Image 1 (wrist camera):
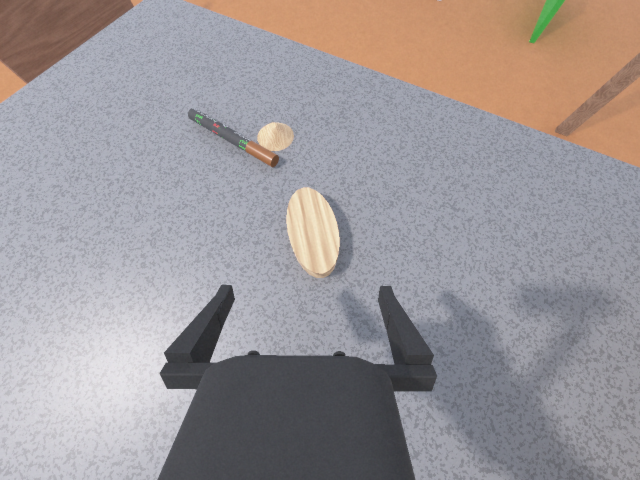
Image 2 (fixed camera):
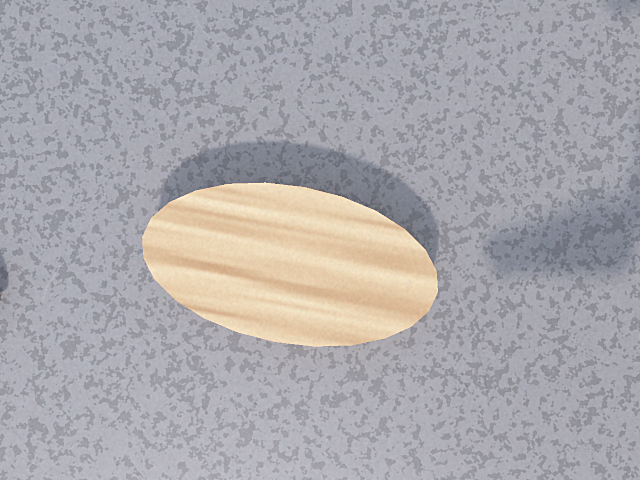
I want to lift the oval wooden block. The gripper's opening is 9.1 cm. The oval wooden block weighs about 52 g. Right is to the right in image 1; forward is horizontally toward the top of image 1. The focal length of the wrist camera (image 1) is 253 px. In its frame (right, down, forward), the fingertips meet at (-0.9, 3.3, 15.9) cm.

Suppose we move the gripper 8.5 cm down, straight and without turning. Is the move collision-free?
Yes.

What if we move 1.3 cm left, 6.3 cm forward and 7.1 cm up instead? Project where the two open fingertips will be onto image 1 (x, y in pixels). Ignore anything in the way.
(173, 127) and (371, 127)

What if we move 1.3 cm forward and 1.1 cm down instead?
(241, 276) and (373, 276)

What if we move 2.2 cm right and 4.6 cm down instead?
(280, 302) and (394, 302)

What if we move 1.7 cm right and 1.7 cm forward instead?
(262, 266) and (402, 266)
